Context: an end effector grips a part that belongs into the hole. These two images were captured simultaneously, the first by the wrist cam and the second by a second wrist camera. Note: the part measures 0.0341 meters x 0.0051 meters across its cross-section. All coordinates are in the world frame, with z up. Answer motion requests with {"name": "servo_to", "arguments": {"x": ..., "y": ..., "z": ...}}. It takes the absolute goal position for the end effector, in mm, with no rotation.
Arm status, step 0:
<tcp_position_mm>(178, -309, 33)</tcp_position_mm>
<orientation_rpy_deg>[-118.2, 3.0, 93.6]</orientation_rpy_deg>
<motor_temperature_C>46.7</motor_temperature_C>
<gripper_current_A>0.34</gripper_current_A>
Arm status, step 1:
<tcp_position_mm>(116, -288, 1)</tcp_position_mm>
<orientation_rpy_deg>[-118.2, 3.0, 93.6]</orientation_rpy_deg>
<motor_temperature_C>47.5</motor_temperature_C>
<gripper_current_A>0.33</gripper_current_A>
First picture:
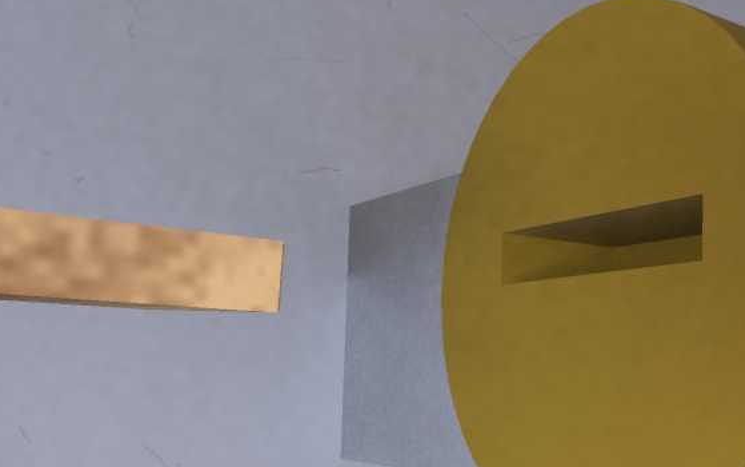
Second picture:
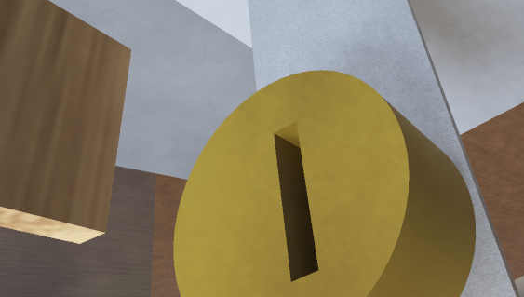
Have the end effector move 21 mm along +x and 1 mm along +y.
{"name": "servo_to", "arguments": {"x": 137, "y": -287, "z": 1}}
